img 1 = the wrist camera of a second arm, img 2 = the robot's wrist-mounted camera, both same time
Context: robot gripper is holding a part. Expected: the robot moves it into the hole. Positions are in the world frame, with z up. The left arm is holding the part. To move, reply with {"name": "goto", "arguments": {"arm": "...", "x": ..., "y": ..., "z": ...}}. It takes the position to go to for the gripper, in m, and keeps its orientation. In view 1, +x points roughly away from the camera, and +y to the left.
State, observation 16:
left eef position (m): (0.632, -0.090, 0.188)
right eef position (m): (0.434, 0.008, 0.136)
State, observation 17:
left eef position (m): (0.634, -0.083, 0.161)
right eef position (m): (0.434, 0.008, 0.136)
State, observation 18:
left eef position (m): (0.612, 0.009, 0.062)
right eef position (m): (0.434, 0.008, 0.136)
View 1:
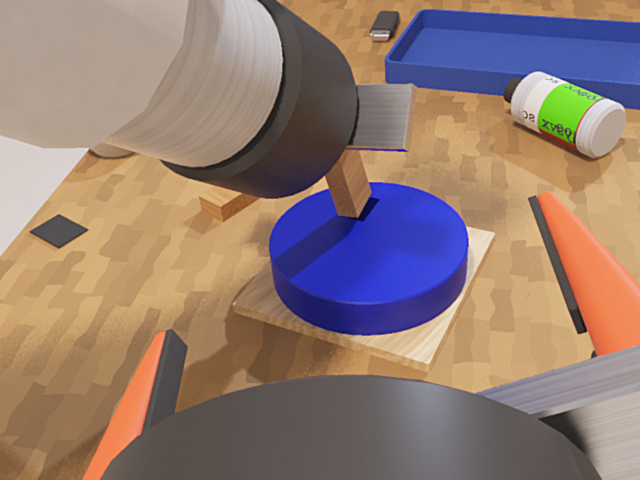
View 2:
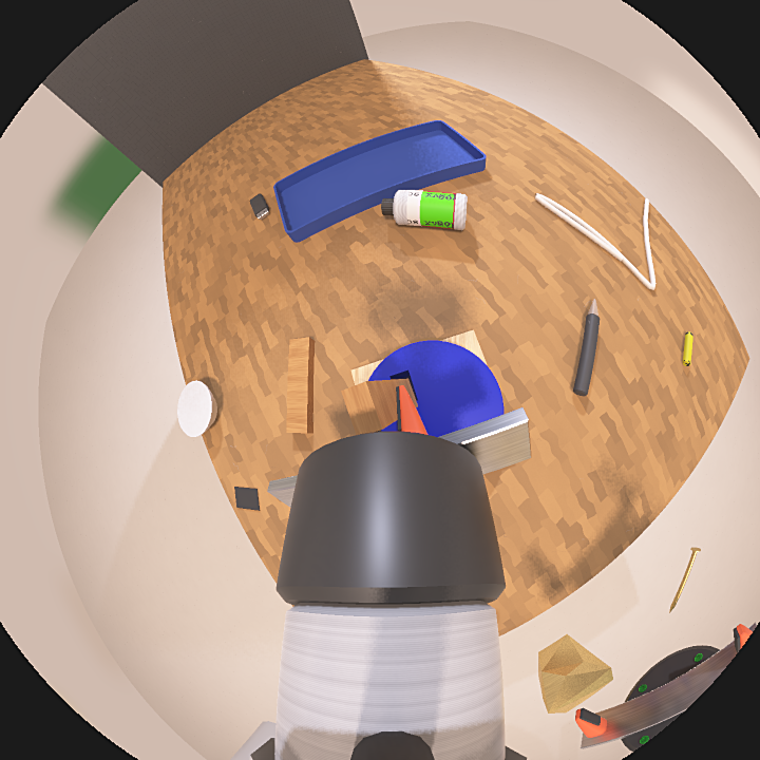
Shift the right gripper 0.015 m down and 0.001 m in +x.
{"name": "goto", "arguments": {"arm": "right", "x": 0.435, "y": 0.008, "z": 0.121}}
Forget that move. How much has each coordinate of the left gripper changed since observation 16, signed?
(-0.020, 0.099, -0.126)
